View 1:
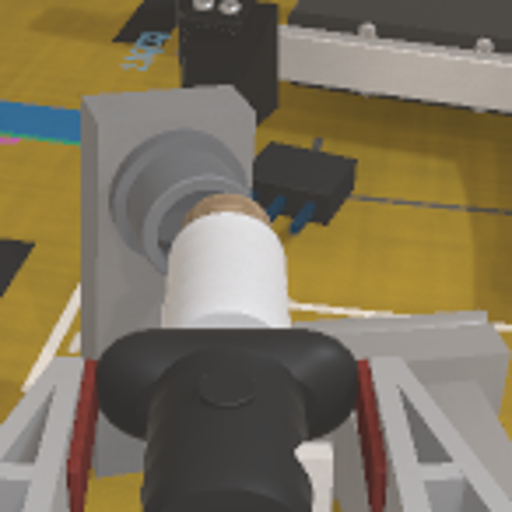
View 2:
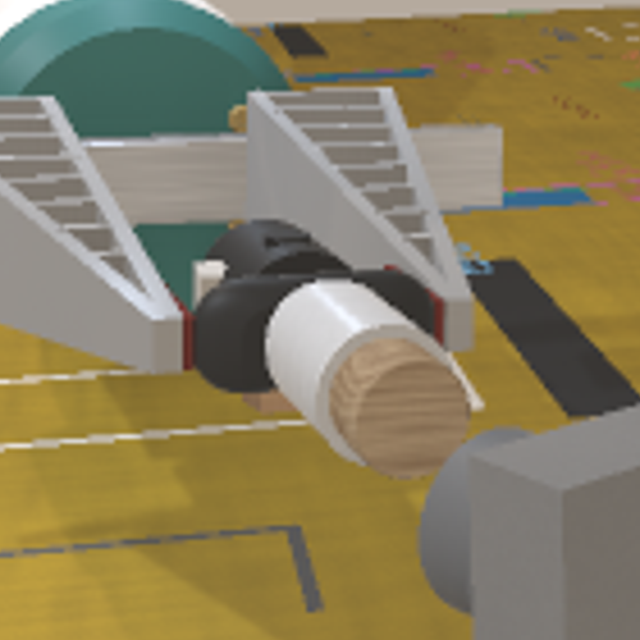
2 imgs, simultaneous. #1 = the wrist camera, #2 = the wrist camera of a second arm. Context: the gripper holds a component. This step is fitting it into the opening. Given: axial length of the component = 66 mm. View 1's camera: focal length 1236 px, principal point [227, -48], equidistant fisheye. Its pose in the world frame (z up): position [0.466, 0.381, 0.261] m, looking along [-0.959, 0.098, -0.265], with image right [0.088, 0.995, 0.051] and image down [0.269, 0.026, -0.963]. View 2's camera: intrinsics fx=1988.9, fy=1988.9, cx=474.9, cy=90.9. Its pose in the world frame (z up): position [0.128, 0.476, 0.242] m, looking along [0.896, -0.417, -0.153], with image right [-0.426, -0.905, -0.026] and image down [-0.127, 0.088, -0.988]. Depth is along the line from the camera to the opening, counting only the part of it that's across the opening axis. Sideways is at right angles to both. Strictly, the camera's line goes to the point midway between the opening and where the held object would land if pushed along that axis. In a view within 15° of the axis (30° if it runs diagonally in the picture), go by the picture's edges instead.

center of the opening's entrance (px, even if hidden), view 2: [490, 518]
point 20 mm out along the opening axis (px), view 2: [371, 468]
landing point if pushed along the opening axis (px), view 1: [199, 191]
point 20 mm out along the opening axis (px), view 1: [244, 296]
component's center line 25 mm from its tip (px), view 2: [345, 358]
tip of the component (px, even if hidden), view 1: [227, 232]
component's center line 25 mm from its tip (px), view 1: [227, 326]

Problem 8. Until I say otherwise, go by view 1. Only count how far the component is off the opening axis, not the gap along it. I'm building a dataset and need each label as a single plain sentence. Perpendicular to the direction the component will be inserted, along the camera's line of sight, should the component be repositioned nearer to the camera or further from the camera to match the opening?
It should be repositioned further from the camera.

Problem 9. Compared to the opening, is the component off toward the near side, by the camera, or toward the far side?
Toward the near side, 6 mm.
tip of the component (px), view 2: [413, 420]
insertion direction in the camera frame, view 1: [-0.32, -0.27, 0.91]
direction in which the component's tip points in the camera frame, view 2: [0.34, 0.13, -0.93]

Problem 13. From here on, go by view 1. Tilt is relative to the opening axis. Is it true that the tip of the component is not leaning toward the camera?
Yes

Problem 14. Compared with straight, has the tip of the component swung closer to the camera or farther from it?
farther
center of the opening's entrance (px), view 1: [201, 231]
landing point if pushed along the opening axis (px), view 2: [493, 451]

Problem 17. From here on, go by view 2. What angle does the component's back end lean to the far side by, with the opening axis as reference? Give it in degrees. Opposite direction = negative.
16

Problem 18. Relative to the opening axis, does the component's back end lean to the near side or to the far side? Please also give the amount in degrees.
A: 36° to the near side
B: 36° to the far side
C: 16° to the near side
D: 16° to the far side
D

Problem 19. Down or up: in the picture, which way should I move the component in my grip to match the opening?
down

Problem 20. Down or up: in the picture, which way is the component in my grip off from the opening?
up
